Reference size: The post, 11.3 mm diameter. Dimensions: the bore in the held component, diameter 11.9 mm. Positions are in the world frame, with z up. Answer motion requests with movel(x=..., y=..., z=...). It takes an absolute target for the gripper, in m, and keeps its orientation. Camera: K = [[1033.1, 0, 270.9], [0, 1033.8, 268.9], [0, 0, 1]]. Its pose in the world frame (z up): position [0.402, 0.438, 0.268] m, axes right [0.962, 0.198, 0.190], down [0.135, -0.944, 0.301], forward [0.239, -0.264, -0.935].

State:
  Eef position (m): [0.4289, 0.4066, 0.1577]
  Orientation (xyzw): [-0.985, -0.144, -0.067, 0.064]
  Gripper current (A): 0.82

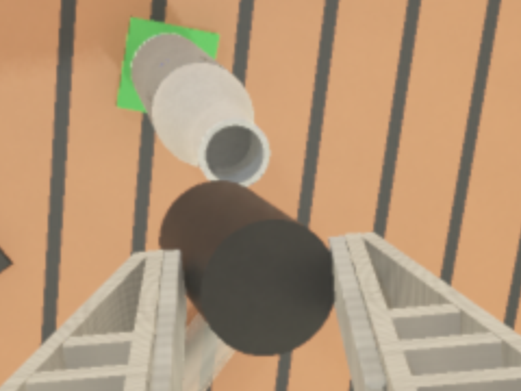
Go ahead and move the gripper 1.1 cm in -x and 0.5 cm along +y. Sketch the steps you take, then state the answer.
Now at [0.4289, 0.4066, 0.1577]
Move by [-0.0110, 0.0050, 0.0000]
x: 0.4289 - 0.0110 = 0.4179
y: 0.4066 + 0.0050 = 0.4116
z: 0.1577 + 0.0000 = 0.1577
Final answer: movel(x=0.4179, y=0.4116, z=0.1577)

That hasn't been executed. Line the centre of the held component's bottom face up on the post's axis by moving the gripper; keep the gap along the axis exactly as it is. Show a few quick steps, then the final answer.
Now at [0.4289, 0.4066, 0.1577]
Move by [0.0060, 0.0061, 0.0000]
x: 0.4289 + 0.0060 = 0.4349
y: 0.4066 + 0.0061 = 0.4127
z: 0.1577 + 0.0000 = 0.1577
Final answer: movel(x=0.4349, y=0.4127, z=0.1577)
